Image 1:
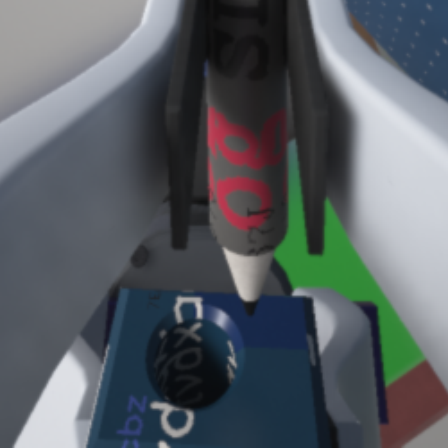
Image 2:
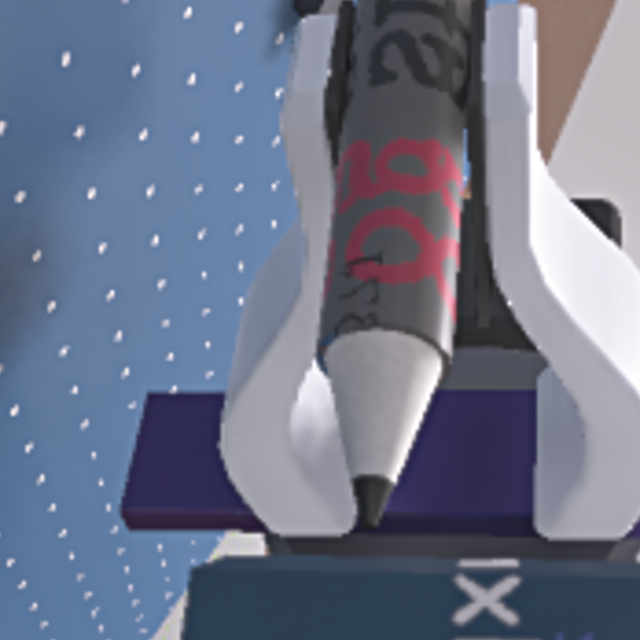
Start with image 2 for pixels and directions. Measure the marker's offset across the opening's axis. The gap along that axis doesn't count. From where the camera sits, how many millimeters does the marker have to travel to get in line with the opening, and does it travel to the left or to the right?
8.3 mm, to the right
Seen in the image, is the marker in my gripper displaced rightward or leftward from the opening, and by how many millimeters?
Leftward, 8.3 mm
